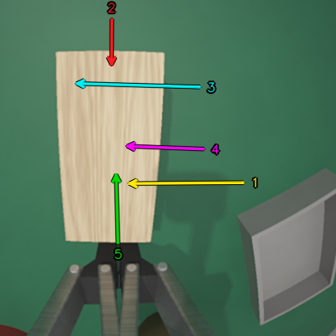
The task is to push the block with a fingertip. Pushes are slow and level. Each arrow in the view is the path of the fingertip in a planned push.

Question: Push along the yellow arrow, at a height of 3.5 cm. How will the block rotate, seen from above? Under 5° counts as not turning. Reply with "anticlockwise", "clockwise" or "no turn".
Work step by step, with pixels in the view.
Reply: The push goes from (243, 182) to (129, 183).
In the view, it goes mostly left.
The center of mass is at (109, 144). Projected to the push's height, it's at (109, 155).
The push's line passes below the center of mass.
Pushing left, below the center of mass, turns it clockwise.
Answer: clockwise
